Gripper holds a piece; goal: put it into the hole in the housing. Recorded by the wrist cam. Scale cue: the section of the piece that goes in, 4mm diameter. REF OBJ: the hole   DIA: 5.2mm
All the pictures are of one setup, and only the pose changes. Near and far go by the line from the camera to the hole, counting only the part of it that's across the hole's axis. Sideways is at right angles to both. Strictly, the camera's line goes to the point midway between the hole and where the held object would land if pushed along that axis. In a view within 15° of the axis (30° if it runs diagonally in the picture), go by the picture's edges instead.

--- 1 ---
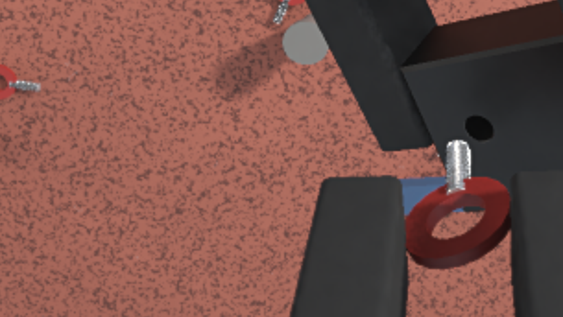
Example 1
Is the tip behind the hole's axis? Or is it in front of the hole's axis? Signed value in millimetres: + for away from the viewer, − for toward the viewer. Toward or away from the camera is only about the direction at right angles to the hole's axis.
1

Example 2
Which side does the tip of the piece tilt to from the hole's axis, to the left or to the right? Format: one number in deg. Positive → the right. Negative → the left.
-18

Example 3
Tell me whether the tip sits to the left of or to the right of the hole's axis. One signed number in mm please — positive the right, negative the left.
-1

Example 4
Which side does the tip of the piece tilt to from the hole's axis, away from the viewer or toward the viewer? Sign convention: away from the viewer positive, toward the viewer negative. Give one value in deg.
12

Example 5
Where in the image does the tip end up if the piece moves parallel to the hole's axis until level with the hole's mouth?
[470, 128]

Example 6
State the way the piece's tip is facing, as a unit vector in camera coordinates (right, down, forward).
[0.01, -0.41, 0.91]

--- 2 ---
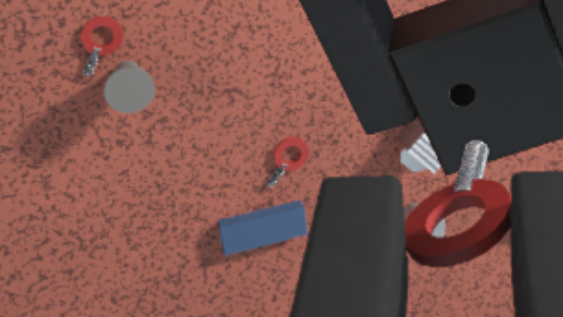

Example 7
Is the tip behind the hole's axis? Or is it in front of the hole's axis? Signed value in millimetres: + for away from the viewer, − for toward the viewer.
-6

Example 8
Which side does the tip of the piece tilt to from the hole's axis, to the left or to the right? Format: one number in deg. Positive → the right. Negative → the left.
10

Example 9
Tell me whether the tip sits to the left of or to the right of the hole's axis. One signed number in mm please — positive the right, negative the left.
2

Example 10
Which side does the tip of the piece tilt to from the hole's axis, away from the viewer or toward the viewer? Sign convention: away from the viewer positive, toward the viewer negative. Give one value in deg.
-1

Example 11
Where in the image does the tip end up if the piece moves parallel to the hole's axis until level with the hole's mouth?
[473, 68]

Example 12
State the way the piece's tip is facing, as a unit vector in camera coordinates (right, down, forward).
[0.18, -0.41, 0.89]

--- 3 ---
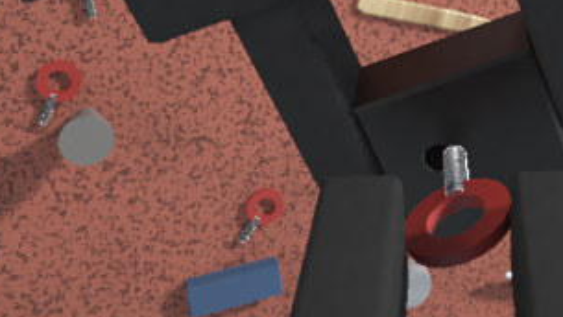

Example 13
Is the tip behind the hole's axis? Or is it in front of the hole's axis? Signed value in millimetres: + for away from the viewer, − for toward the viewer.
-2

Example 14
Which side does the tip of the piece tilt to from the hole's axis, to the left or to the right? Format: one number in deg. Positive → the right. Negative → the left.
-1

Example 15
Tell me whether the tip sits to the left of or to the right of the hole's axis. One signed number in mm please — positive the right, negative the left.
3

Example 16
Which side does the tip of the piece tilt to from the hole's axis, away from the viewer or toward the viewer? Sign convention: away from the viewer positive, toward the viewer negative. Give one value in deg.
0

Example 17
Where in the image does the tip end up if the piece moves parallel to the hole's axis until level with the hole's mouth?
[454, 147]

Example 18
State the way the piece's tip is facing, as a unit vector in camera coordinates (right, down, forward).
[-0.02, -0.36, 0.93]

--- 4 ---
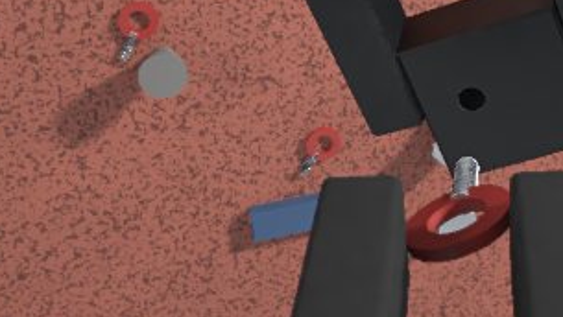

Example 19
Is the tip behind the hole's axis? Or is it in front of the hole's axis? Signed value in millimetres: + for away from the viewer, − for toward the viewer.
-1

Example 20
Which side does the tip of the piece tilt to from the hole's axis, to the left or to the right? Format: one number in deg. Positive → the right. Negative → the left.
1

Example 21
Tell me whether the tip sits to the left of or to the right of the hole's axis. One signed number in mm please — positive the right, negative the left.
0

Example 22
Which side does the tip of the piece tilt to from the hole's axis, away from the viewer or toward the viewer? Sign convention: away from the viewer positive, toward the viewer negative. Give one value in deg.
10

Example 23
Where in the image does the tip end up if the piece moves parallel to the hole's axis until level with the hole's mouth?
[474, 94]

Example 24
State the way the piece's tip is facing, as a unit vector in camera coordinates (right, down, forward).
[0.09, -0.25, 0.96]

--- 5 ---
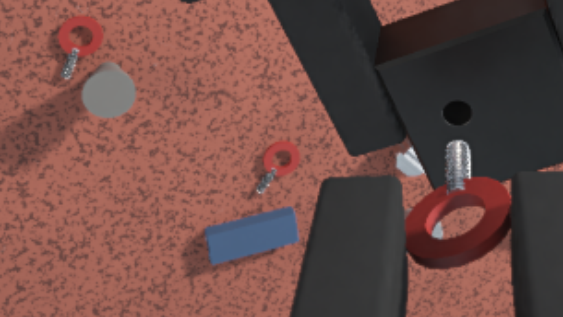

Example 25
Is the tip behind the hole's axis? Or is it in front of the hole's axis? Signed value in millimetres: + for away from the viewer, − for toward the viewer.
0

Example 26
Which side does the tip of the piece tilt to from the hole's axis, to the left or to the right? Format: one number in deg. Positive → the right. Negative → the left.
0

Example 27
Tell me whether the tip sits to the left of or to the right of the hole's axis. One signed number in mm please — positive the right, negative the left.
0

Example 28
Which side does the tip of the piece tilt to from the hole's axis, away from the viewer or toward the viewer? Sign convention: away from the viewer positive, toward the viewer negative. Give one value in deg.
0

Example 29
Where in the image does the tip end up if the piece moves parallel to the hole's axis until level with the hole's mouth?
[457, 113]

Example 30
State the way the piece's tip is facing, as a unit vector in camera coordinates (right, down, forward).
[0.01, -0.41, 0.91]

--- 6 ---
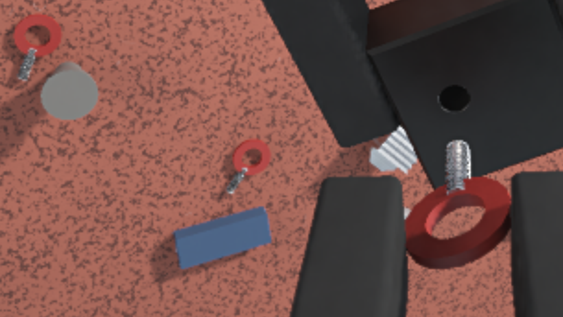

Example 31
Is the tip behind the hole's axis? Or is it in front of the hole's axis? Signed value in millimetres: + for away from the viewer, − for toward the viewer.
6

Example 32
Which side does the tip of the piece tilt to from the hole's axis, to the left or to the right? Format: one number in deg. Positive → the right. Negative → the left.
3

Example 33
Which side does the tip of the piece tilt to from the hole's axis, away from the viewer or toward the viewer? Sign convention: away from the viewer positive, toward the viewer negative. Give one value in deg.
1

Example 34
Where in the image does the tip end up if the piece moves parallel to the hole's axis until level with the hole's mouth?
[455, 130]

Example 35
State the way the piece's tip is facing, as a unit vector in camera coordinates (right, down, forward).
[0.01, -0.41, 0.91]

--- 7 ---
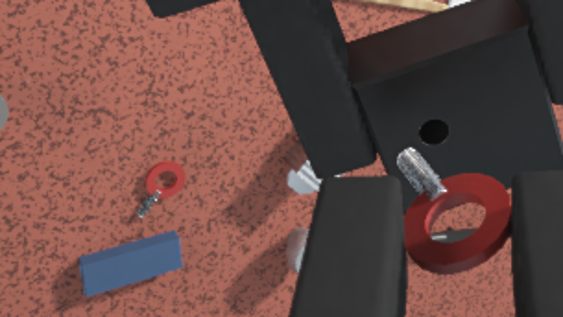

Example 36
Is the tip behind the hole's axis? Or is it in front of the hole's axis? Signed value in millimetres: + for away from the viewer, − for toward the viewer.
-1

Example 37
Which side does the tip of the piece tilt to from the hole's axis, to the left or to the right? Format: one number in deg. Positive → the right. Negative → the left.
-17

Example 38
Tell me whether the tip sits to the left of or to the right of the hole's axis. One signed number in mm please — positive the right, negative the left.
-5

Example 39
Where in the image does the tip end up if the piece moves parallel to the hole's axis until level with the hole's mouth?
[402, 133]

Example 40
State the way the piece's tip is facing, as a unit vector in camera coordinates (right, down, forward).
[-0.44, -0.35, 0.83]

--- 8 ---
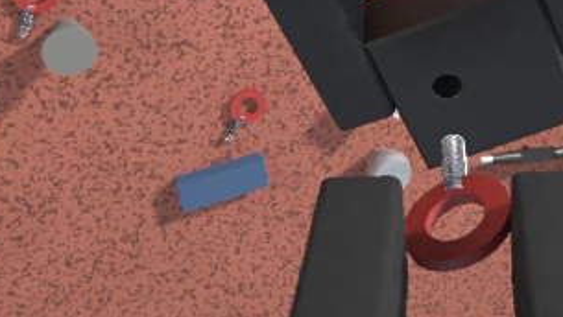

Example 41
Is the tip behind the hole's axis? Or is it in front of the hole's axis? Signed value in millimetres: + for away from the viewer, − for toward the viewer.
1

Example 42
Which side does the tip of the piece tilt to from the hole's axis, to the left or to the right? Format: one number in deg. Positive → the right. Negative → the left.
1

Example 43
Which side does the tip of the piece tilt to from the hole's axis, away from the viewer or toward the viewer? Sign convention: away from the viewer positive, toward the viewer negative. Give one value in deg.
2

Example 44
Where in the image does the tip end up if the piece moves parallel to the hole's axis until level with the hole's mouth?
[447, 92]

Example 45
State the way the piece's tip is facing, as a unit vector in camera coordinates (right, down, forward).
[-0.04, -0.47, 0.88]
